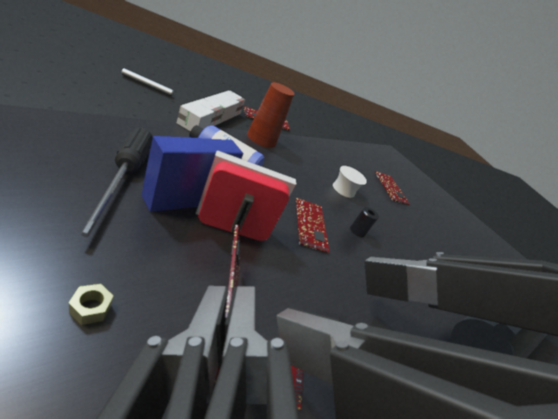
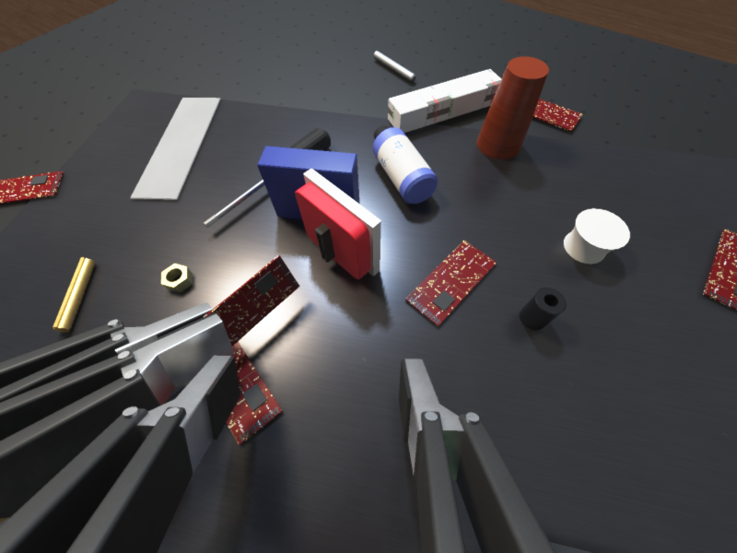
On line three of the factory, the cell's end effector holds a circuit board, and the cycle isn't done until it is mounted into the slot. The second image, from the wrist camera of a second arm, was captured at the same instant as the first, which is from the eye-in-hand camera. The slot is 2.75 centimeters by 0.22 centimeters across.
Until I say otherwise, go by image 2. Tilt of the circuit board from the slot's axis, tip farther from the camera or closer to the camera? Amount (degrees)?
1° farther
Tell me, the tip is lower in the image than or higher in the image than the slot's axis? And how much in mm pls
0.6 mm higher
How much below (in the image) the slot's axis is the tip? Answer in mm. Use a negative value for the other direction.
-0.6
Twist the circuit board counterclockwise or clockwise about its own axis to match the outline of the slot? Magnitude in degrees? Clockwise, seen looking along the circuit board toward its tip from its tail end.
22° clockwise
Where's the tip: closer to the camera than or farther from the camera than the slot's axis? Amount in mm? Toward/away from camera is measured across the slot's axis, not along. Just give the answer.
0.9 mm closer
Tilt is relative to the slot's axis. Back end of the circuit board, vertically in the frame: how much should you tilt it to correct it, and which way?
2°, up
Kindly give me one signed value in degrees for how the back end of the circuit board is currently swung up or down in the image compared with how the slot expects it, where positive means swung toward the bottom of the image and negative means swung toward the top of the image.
+2°
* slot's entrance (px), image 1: x=241, y=217
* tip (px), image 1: x=238, y=241
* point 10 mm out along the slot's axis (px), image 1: x=240, y=226
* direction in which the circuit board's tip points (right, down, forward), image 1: [-0.03, -0.62, 0.79]
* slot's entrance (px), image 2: x=321, y=247
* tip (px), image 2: x=290, y=271
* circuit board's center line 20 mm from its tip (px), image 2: x=264, y=293
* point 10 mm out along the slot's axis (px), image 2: x=309, y=257
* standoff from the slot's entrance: 24.9 mm
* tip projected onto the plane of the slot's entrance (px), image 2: x=321, y=246
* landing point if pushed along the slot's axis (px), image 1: x=242, y=216
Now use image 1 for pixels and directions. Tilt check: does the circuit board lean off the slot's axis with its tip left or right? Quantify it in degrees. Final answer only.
2° left
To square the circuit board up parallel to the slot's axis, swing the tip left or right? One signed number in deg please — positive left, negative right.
-2
